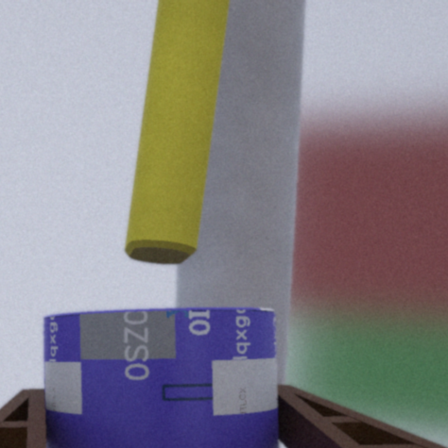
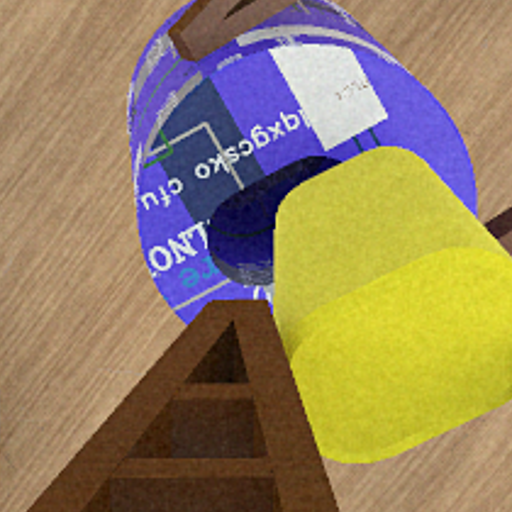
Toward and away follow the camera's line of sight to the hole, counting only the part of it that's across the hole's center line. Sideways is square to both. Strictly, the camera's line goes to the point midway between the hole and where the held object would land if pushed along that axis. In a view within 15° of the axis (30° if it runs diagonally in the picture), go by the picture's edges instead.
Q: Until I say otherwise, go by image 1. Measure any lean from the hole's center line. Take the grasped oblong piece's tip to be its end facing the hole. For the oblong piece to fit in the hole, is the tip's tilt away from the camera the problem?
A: No
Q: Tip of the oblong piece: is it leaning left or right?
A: Left.
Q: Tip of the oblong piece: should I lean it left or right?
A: Right.
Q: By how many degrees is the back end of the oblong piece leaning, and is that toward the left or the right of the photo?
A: 9°, toward the right.
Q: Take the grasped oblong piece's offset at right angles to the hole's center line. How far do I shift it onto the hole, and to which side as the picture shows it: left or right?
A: 1.4 mm to the left
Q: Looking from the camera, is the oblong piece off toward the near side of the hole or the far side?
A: Near side
